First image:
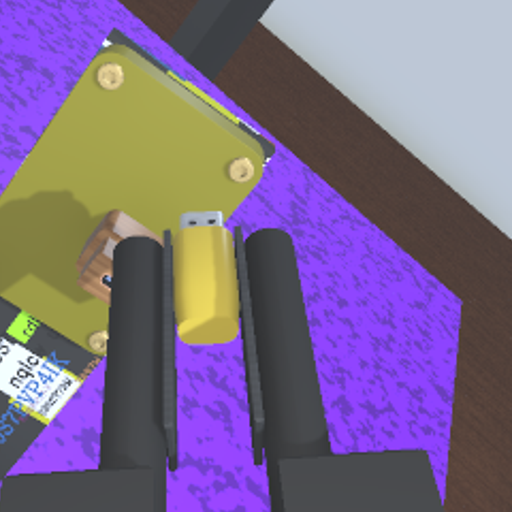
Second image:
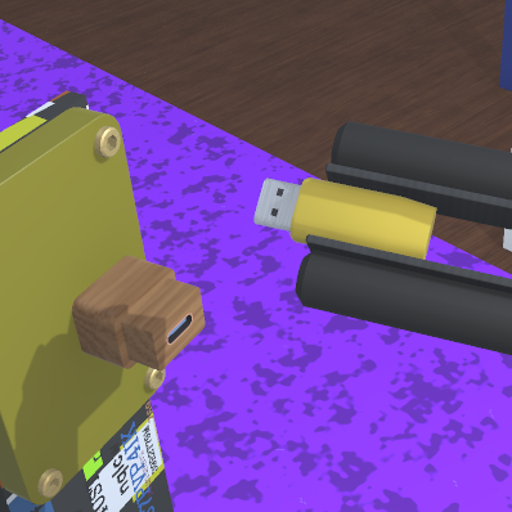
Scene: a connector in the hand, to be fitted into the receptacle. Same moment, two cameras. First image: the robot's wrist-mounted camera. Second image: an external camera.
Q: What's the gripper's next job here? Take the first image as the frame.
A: Tilt the connector's tail end 10° to the left and 12° nearer to the camera, pivoting on its leading end. Twist it 38° clockwise, as seen from its tail end. Shift the connector 12.9 mm to the left and 35.3 mm further from the camera. Then slide it straight in.

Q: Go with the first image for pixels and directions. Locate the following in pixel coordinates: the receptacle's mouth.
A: [117, 287]

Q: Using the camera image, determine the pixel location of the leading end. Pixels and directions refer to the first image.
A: [201, 216]

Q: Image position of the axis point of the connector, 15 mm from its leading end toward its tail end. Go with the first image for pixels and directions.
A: [204, 269]

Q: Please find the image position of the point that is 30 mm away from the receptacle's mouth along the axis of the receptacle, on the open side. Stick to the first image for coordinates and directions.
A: [91, 362]

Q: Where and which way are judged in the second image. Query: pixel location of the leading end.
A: [259, 200]

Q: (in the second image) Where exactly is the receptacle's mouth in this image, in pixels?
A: [179, 328]

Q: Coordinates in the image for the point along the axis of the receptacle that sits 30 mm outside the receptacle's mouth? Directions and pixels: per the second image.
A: [305, 372]

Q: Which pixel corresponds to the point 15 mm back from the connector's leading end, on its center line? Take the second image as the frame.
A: [344, 218]

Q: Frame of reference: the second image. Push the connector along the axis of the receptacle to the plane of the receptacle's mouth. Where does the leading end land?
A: [152, 172]

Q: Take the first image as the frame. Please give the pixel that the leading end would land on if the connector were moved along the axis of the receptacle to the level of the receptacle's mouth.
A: [210, 169]

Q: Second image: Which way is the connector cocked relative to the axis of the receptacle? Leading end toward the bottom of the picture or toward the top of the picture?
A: Down

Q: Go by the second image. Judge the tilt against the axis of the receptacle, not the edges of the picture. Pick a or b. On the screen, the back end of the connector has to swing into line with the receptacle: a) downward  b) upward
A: a
